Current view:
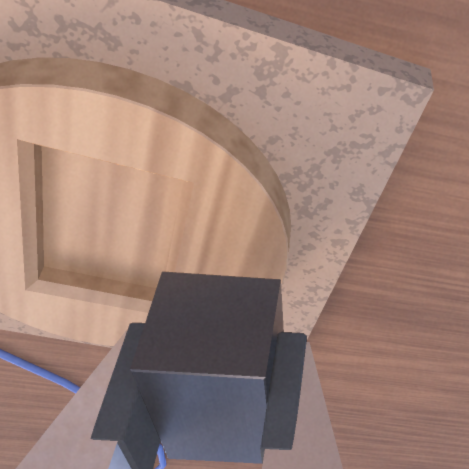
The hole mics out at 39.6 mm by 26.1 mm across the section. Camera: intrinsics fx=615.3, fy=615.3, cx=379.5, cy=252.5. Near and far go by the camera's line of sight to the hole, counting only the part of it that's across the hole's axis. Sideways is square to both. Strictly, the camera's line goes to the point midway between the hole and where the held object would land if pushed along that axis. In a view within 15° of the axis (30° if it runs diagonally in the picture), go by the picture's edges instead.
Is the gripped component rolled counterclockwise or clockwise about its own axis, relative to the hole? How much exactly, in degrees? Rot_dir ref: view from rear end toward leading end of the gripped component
Counterclockwise, 16°

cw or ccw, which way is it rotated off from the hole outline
ccw

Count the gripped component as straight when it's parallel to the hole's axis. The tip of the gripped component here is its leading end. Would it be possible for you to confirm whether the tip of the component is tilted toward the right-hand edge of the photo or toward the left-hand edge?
It is tilted toward the right-hand edge.

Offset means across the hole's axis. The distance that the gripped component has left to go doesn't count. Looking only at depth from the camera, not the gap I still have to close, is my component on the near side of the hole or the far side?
It's on the far side.

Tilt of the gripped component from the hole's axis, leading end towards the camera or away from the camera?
Towards

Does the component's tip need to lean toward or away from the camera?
It needs to lean away from the camera.

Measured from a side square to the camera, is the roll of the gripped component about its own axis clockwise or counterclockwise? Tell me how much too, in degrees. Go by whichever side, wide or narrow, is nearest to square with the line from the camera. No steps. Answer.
Counterclockwise, 12°

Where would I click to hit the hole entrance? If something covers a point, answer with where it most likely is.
[102, 241]

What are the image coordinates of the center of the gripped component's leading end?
[231, 328]

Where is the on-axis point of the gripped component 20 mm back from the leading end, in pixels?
[211, 419]

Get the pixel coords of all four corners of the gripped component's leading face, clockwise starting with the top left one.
[162, 270], [281, 278], [286, 375], [190, 369]

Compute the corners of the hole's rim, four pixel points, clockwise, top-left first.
[29, 150], [181, 187], [157, 309], [34, 286]

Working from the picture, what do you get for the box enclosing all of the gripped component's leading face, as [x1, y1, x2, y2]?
[162, 270, 286, 375]

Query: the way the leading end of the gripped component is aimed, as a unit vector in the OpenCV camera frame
[0.02, -0.75, 0.66]

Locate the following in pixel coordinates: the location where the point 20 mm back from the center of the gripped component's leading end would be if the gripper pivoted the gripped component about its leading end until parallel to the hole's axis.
[216, 418]

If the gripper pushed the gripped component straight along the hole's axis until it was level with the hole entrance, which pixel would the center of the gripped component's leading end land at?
[239, 276]
